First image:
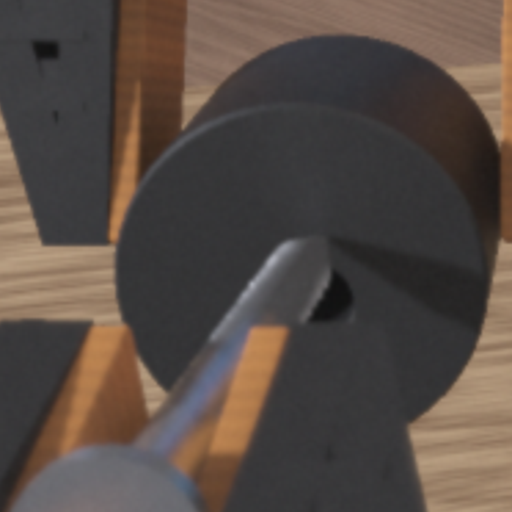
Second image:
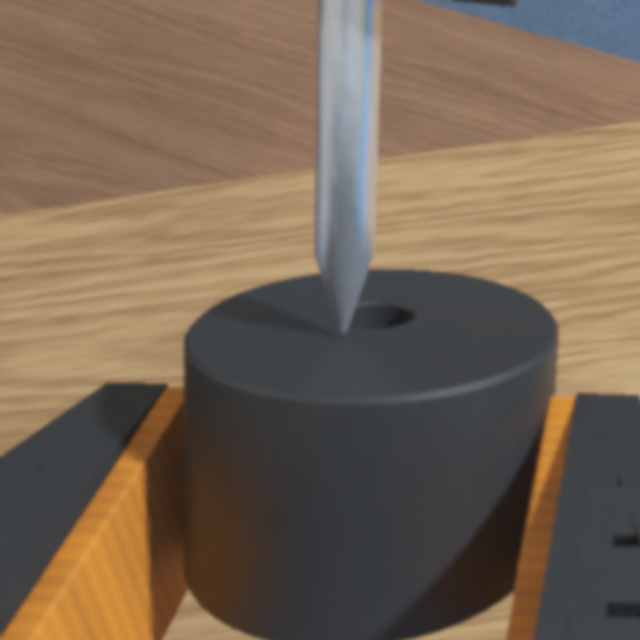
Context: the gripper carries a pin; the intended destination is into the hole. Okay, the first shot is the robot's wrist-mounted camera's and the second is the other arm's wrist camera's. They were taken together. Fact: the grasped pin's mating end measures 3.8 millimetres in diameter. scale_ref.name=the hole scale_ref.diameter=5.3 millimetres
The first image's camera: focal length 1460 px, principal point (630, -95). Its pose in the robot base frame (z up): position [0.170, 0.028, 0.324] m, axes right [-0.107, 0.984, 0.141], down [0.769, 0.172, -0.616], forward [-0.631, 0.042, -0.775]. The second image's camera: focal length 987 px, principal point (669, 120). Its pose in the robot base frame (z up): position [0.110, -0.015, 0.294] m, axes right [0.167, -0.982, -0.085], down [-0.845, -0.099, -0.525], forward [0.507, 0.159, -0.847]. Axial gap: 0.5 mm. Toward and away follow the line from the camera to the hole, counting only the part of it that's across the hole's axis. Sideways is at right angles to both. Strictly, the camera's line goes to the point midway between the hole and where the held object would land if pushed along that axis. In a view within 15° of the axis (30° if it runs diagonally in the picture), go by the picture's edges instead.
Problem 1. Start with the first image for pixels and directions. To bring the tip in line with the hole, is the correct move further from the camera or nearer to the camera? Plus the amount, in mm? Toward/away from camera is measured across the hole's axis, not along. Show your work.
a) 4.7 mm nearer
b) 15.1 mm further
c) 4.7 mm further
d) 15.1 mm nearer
The first image: tip at (321, 238), hole at (313, 303)
The second image: tip at (342, 330), hole at (375, 314)
Let g be the gap along the axis, d the offset away from the first image's camera, and s the offset to the right in the first image
s ≈ -1.3 mm
In the first image it looks -3.9 mm out along the axis: 0.48 g + 0.88 d + 0.01 s = -3.9
In the second image it looks -1.0 mm out along the axis: 0.94 g + 0.26 d + 0.23 s = -1.0
Solving: g = 0.6 mm, d = -4.7 mm
Answer: c
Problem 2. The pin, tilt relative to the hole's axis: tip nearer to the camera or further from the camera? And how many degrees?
Further, 4 degrees
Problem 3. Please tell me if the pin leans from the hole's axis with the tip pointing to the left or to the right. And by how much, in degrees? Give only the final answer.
Right, 3 degrees
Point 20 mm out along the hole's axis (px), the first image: (236, 477)
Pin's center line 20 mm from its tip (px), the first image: (234, 367)
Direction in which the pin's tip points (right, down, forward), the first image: [0.02, -0.11, 0.99]
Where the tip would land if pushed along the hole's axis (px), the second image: (342, 338)
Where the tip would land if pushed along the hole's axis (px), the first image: (322, 235)
